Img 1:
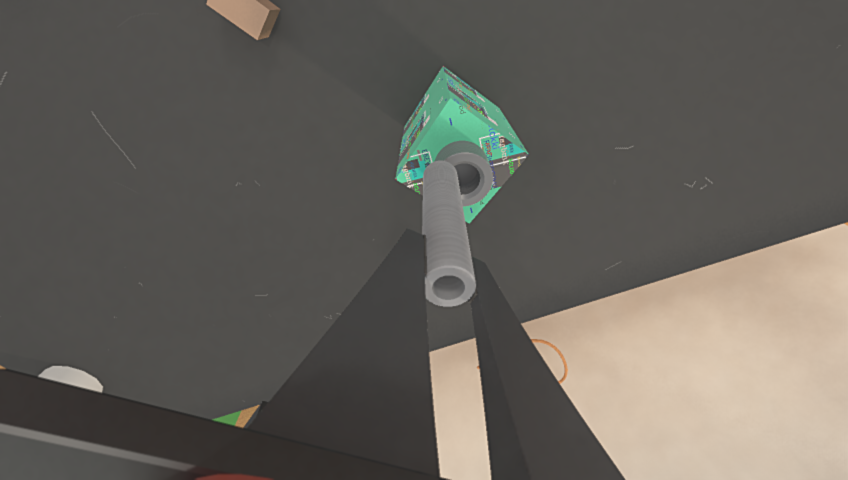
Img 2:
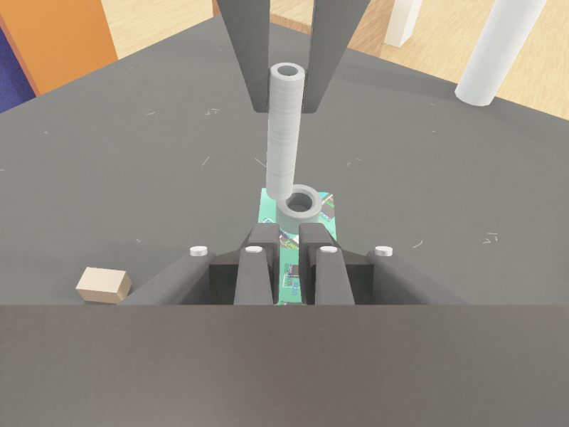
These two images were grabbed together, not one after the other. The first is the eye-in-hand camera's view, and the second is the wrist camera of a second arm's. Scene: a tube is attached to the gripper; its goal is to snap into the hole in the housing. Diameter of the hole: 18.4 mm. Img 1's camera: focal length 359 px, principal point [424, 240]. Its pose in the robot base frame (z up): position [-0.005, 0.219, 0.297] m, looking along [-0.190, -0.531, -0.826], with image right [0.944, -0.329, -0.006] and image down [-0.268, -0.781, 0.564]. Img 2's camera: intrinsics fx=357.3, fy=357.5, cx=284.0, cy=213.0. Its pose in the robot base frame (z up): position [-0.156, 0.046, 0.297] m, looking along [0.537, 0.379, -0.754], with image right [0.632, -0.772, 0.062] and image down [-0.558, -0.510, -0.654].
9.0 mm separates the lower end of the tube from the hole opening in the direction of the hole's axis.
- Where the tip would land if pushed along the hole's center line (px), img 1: [439, 169]
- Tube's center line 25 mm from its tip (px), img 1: [442, 200]
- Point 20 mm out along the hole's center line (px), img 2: [302, 178]
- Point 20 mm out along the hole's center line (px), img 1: [466, 198]
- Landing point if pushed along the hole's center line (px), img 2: [278, 200]
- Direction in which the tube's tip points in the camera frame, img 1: [0.01, -0.56, 0.83]
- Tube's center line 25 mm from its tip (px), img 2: [281, 162]
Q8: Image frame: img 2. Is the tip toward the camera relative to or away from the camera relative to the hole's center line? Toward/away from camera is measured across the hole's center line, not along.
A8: Toward
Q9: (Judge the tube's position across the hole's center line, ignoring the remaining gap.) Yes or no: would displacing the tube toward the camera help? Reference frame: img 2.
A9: No
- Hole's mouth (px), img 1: [463, 181]
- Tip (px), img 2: [279, 191]
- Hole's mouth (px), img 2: [299, 200]
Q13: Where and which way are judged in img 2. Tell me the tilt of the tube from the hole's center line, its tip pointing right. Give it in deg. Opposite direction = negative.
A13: 0
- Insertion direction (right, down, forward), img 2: [-0.06, 0.65, 0.75]
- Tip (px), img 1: [440, 176]
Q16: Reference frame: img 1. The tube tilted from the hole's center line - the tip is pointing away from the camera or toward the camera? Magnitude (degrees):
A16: 0 deg
